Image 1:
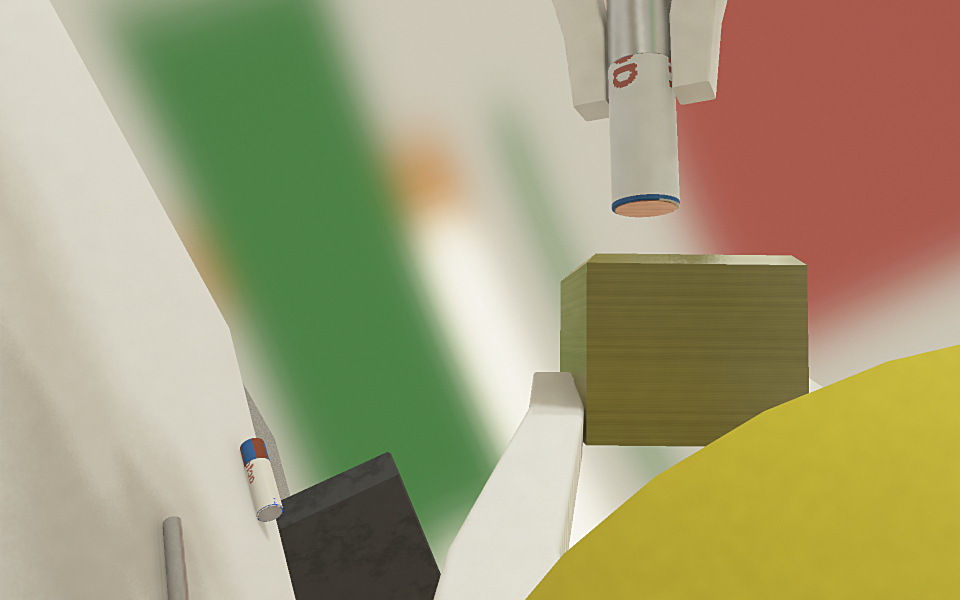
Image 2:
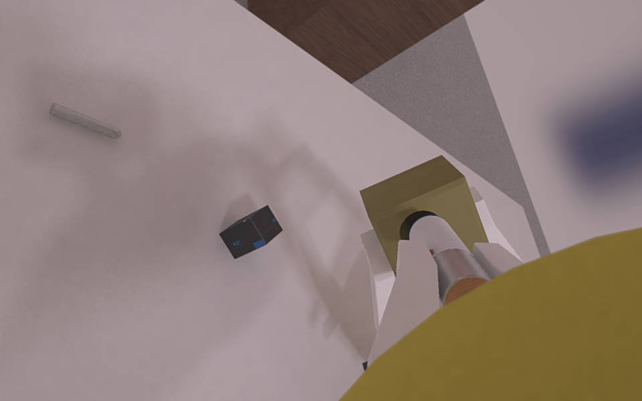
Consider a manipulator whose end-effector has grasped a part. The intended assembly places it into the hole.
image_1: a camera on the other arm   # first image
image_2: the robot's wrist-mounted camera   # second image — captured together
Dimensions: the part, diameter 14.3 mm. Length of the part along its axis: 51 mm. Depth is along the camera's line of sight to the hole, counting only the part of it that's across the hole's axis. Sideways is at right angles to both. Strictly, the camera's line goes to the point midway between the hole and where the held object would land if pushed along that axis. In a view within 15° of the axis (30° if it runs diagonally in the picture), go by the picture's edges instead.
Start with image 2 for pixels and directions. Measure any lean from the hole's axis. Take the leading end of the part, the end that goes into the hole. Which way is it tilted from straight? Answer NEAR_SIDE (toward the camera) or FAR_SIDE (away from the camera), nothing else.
FAR_SIDE
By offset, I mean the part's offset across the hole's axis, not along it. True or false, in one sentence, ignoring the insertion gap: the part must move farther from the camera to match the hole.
True, it must move farther from the camera.
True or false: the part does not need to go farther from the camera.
False
